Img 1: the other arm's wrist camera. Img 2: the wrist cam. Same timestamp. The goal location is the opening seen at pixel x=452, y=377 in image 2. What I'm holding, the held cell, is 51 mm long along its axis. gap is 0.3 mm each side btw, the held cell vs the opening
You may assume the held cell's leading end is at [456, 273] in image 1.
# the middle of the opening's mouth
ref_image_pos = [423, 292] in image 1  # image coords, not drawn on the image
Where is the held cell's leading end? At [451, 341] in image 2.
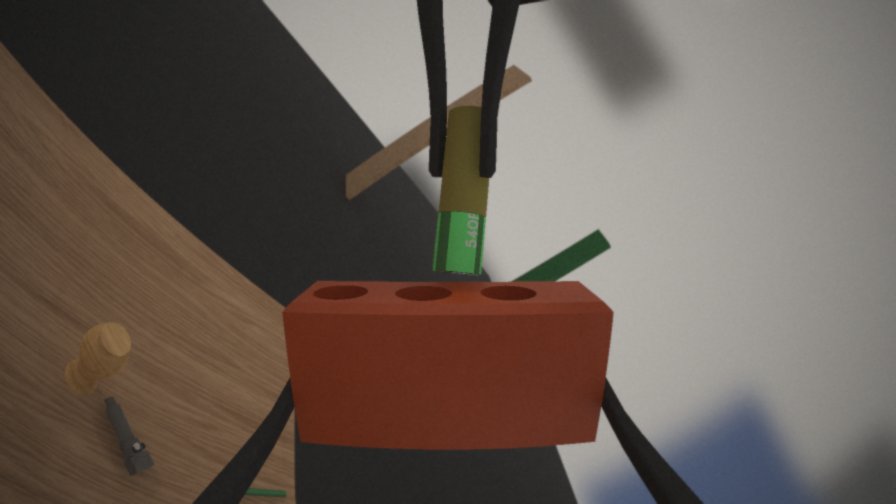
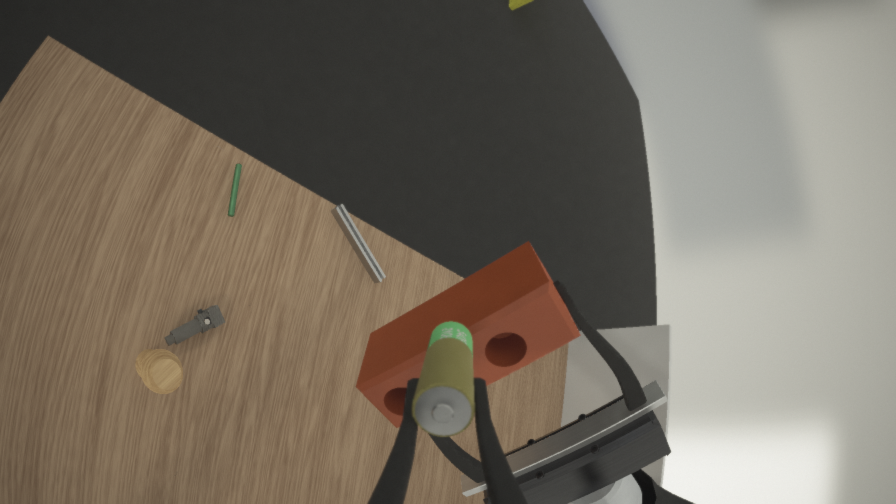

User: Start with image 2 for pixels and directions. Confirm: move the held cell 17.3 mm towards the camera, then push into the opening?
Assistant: No. That move goes the wrong way. Tilt the held cell's back end 3° right and 15° away from the camera, pivoting on its tip. Move the held cell 17.3 mm away from the camera. Then push it straight in.
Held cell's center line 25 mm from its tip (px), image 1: [464, 190]
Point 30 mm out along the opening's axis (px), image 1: [422, 176]
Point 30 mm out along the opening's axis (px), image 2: [453, 437]
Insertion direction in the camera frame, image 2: [-0.01, -0.37, 0.93]
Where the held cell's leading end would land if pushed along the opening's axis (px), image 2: [451, 338]
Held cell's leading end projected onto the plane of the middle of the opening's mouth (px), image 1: [456, 279]

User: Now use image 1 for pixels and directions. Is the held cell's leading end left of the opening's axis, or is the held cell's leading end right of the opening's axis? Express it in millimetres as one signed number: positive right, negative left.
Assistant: 9.2
